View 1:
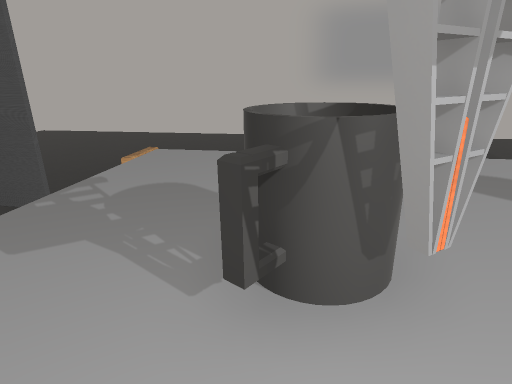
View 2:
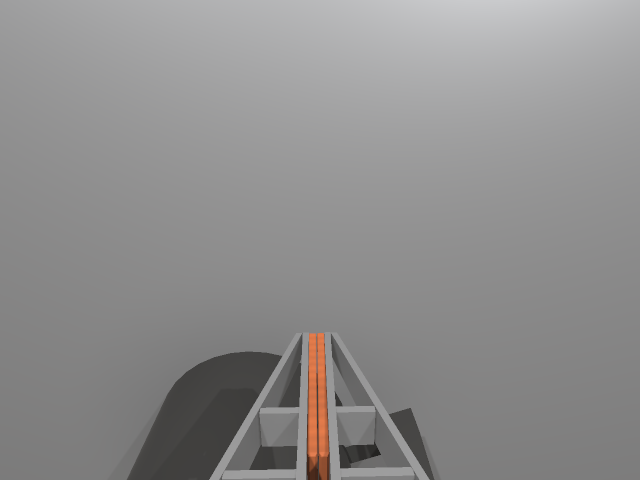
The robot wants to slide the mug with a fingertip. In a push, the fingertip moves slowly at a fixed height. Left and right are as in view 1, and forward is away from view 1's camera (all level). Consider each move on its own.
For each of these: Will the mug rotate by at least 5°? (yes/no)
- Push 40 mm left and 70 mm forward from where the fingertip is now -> yes
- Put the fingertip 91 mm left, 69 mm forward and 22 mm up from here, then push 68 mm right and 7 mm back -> yes
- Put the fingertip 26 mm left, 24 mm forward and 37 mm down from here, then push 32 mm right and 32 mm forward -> yes
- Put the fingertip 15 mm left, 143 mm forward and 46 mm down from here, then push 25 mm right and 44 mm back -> yes
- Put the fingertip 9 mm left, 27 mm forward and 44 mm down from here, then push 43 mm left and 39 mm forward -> yes
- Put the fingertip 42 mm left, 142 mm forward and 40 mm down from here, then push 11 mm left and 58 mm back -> yes
